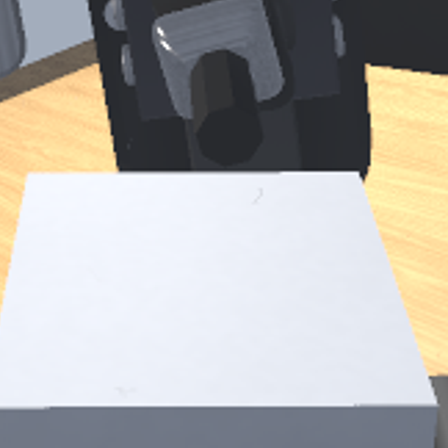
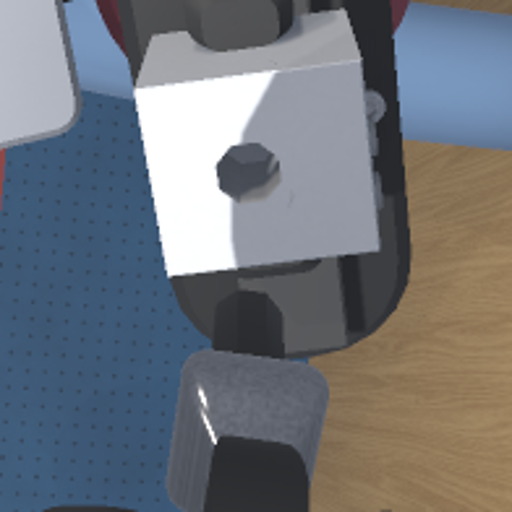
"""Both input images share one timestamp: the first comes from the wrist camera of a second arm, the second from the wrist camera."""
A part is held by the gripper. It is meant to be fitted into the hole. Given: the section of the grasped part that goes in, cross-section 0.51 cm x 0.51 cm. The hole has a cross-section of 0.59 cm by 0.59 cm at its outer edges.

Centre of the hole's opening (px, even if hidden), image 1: x=189, y=306
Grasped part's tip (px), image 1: x=229, y=136
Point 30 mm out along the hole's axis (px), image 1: x=177, y=100
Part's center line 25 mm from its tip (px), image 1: x=213, y=21
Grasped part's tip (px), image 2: x=247, y=318
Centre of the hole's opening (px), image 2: x=248, y=173
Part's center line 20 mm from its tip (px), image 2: x=245, y=468
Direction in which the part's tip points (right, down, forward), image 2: [0.02, -0.40, 0.92]
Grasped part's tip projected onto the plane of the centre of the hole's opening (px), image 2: x=248, y=211
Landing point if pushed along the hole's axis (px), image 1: x=252, y=299
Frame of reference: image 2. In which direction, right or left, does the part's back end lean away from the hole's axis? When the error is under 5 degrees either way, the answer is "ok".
ok
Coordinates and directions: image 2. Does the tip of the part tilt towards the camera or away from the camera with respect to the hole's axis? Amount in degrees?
0 degrees
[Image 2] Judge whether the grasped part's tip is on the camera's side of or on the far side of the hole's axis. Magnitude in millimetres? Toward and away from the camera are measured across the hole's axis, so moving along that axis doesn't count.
Far side, 4 mm
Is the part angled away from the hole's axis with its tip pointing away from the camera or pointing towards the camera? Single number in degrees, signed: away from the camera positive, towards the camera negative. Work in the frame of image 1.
0
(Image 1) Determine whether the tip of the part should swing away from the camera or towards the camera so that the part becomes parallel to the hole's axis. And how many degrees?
0 degrees
